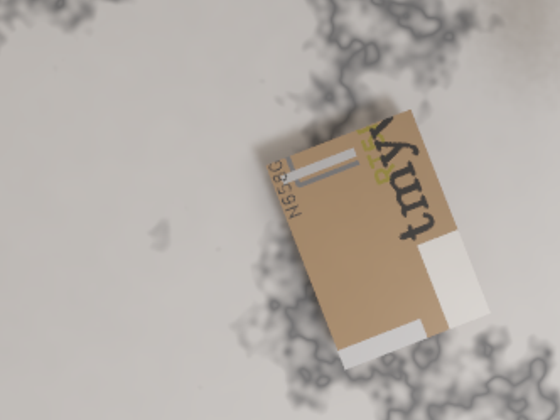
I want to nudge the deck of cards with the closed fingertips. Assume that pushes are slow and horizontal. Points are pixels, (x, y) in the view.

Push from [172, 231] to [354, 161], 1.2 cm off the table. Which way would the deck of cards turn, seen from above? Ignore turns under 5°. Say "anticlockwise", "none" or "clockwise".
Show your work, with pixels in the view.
In the view, it goes mostly right.
The center of mass is at [376, 238].
The push's line passes above the center of mass.
Pushing right, above the center of mass, turns it clockwise.
Answer: clockwise
